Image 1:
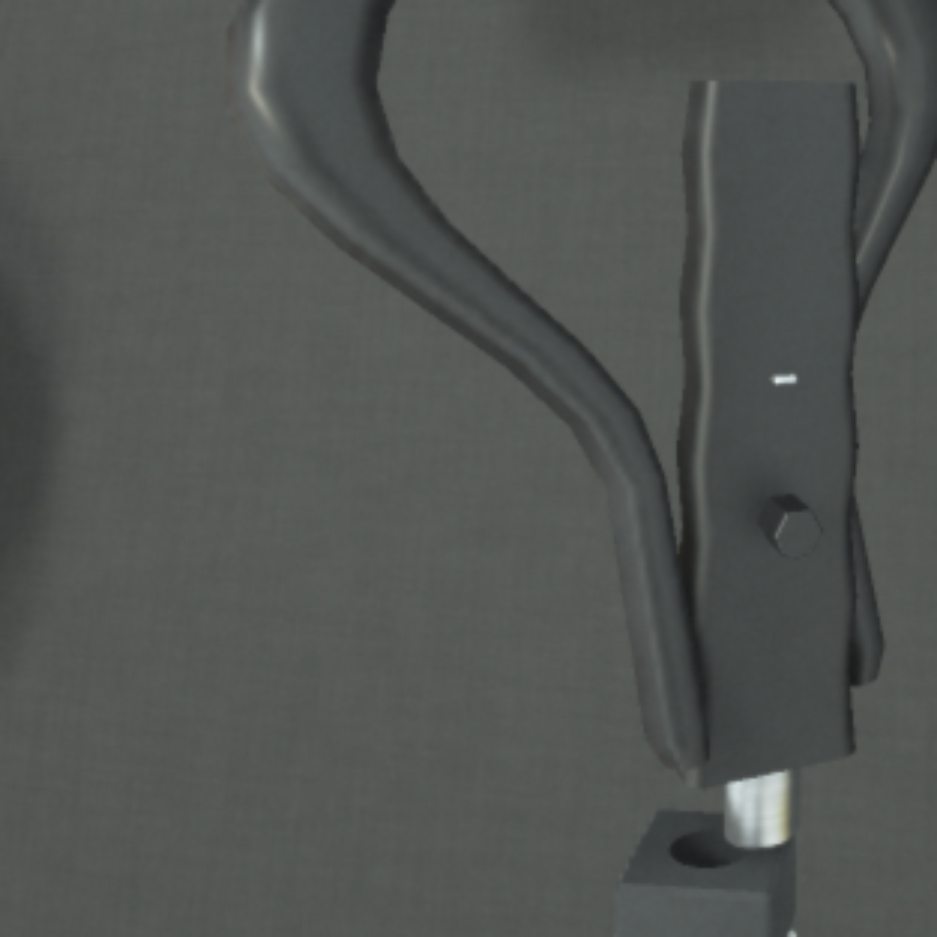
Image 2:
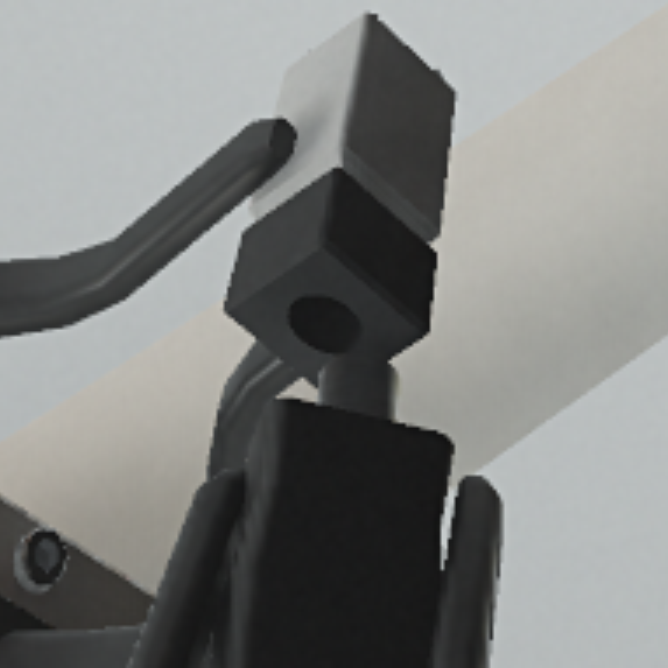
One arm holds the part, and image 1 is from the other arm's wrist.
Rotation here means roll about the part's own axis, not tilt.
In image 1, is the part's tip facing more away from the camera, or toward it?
away

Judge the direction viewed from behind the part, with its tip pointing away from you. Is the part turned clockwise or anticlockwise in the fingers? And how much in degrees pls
clockwise, 19 degrees
